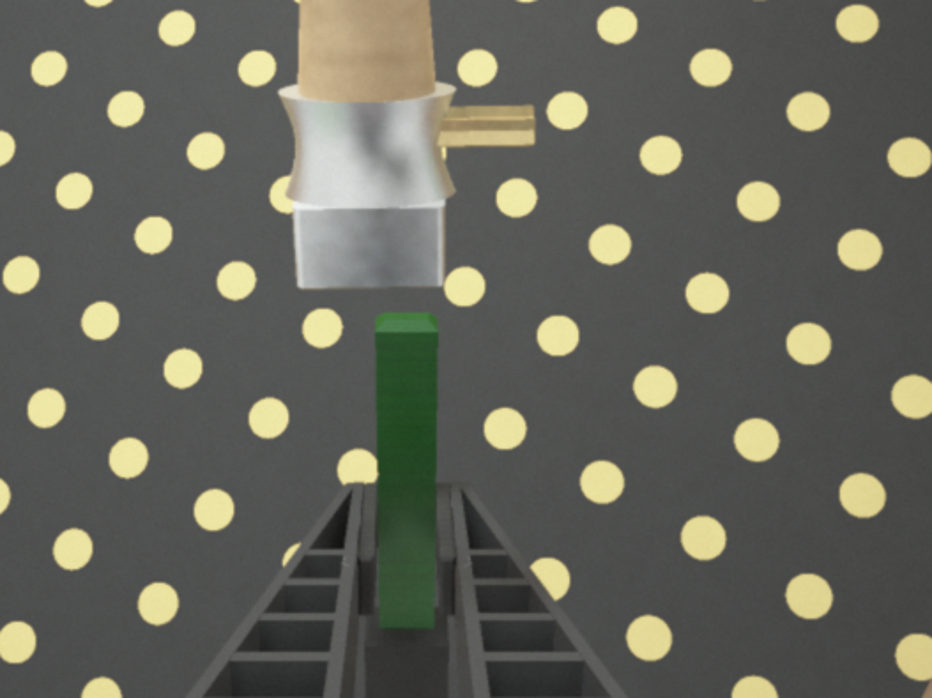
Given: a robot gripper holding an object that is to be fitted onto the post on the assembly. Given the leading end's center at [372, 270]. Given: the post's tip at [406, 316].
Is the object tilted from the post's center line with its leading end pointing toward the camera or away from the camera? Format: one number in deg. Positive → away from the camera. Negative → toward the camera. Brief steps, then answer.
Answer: Leading end at [372, 270]
20 mm back along its center line: [366, 75]
If it were straight, that would be at [369, 76]
The difference has a component of 0.7 px away from the camera
At about 2.13 px/mm, that's 0.7 / 2.13 = 0.3 mm
Its tail end leans asin(0.3 / 20) = 1° that way, so its leading end points toward the camera
=> -1
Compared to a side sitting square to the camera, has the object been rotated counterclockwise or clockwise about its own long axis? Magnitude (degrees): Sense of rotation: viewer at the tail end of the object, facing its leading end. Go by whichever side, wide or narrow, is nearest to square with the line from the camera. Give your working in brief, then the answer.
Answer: Across its leading end, its midline runs from [301, 271] to [443, 269]
Square to the camera, that would run from [301, 272] to [443, 268]
So it's rolled about 2° clockwise
=> 2 degrees clockwise
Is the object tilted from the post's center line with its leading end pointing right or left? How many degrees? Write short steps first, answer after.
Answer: Leading end at [372, 270]
20 mm back along its center line: [366, 75]
If it were straight, that would be at [369, 76]
The difference has a component of 3.0 px left
At about 10.32 px/mm, that's 3.0 / 10.32 = 0.3 mm
Its tail end leans asin(0.3 / 20) = 1° that way, so its leading end points right
=> 1 degree right
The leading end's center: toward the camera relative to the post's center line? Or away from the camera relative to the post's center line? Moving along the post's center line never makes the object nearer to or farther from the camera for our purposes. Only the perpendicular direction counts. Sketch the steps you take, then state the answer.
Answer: Leading end at [372, 270], post at [406, 316]
Gap along the axis ≈ 21.2 mm
Pushed straight on, it lands at [375, 445]
Its miss has a component of 127.0 px toward the camera
Scale that way ≈ 3.46 px/mm
Offset = 127.0 / 3.46 = 36.7 mm
=> Toward
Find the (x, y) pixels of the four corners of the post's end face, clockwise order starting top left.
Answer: [385, 312], [428, 312], [428, 320], [384, 320]
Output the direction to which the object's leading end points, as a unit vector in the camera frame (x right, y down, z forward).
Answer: [0.01, 0.90, 0.44]
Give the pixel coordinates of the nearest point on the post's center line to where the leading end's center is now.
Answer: [406, 171]
